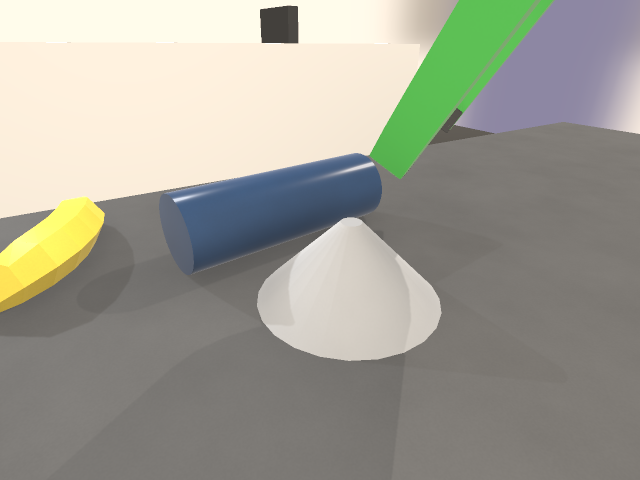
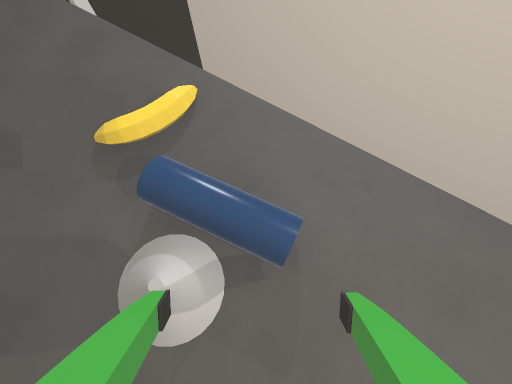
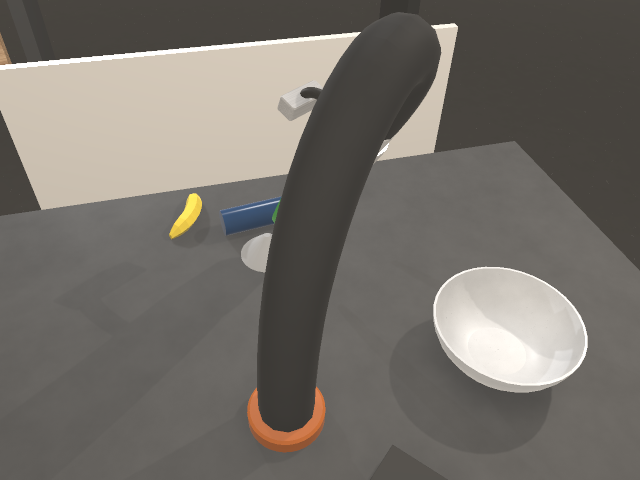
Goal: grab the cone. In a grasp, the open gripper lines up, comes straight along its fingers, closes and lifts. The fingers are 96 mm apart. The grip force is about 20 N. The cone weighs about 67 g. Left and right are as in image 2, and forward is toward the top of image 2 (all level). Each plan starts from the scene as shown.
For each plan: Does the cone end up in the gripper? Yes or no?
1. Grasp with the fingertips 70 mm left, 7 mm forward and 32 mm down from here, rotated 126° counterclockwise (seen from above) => No
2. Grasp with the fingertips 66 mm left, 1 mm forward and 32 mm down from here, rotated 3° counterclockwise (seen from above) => No
